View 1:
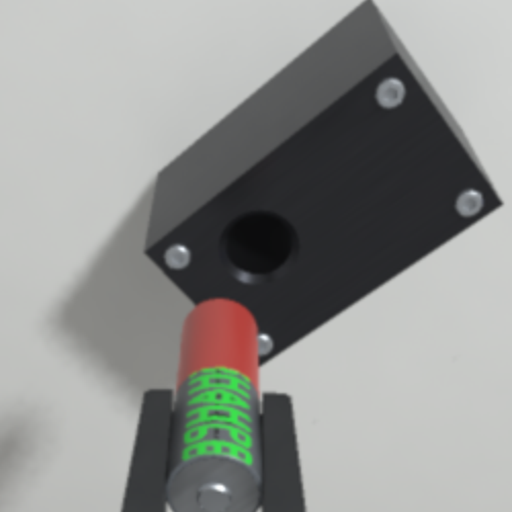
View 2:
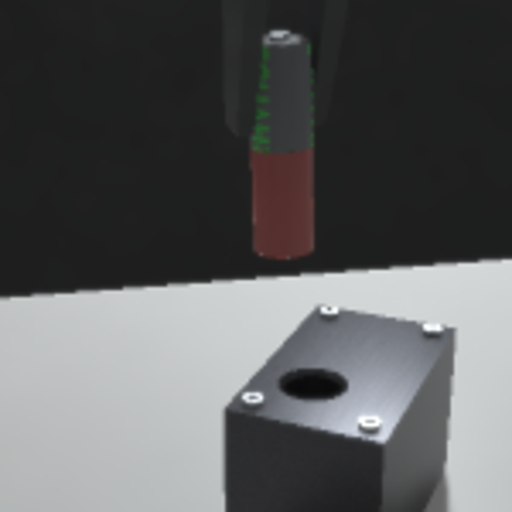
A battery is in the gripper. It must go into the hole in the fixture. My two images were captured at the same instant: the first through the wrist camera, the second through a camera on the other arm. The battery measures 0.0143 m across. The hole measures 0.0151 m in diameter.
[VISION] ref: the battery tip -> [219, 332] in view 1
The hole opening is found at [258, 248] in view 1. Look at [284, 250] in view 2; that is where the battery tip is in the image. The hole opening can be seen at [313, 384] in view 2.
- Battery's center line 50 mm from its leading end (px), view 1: [214, 494]
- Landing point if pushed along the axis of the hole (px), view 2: [282, 389]

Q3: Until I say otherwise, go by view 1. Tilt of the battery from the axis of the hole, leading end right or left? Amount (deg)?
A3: Left, 0.1°
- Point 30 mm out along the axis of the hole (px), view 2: [315, 275]
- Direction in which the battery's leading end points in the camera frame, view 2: [0.03, 0.93, 0.36]
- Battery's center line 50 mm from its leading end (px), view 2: [279, 39]

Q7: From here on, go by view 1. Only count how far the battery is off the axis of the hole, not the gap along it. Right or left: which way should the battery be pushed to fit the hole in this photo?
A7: It should be pushed to the right.

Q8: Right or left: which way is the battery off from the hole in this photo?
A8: It's off to the left.
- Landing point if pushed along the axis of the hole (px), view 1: [222, 242]

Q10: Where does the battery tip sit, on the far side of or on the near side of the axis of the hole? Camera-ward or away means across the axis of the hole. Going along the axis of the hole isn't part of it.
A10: Near side
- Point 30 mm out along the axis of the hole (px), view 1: [261, 317]

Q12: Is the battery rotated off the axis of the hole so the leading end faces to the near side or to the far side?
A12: Far side

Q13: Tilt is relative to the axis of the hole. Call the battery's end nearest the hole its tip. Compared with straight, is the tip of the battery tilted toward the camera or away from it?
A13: The tip is tilted 3.8° away from the camera.
